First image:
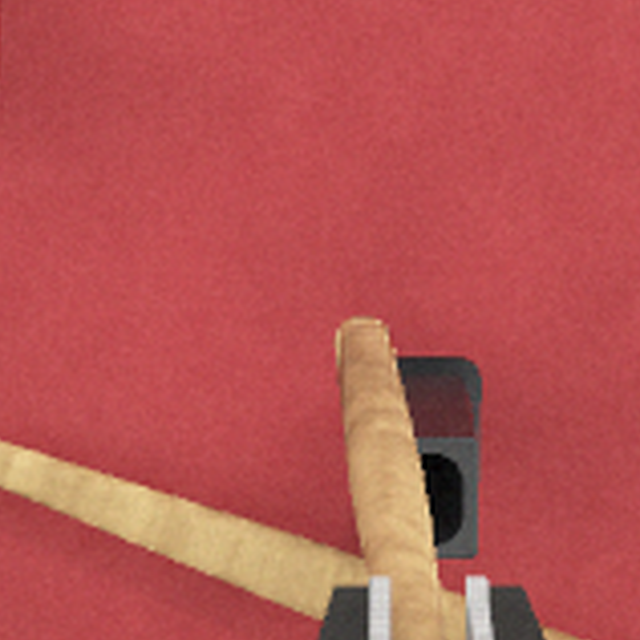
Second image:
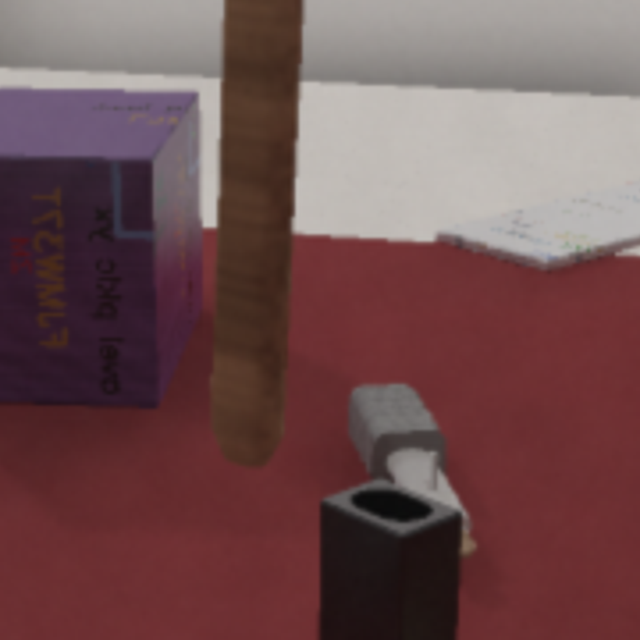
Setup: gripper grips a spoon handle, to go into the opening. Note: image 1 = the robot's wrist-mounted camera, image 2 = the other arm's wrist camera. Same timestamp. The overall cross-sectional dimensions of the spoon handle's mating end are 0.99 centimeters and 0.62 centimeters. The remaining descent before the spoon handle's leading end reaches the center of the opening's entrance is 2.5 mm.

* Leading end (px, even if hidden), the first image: (364, 351)
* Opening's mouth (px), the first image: (431, 500)
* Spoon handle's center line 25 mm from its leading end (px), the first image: (373, 403)
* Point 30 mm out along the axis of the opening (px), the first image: (438, 579)
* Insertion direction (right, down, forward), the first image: [0.00, -0.28, 0.96]
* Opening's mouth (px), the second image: (391, 504)
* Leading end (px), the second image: (246, 460)
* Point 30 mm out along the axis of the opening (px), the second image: (397, 267)
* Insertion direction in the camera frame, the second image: [0.00, 0.91, 0.41]
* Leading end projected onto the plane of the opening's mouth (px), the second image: (246, 478)
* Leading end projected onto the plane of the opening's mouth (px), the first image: (364, 346)
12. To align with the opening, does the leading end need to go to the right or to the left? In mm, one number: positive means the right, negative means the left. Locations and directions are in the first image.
8
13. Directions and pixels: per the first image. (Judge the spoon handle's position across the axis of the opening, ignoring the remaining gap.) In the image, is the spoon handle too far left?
Yes
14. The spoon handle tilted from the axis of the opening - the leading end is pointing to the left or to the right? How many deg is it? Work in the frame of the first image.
3° left
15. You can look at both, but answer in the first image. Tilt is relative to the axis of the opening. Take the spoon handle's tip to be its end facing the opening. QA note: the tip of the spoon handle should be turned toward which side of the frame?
Right
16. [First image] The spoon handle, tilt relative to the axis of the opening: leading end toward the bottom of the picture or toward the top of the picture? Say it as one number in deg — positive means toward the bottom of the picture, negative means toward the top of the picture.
-1
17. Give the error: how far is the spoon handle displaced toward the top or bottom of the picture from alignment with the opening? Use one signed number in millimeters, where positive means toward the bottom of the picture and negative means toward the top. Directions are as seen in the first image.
-18 mm
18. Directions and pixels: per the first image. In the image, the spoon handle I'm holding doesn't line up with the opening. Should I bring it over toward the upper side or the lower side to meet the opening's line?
lower
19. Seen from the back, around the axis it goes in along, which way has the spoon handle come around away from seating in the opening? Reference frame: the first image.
Counterclockwise
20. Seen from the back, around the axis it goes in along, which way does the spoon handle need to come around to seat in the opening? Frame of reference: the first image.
Clockwise
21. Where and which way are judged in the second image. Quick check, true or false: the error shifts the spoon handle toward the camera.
False
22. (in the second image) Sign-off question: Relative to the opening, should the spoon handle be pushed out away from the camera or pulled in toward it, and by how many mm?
In toward the camera, 8 mm
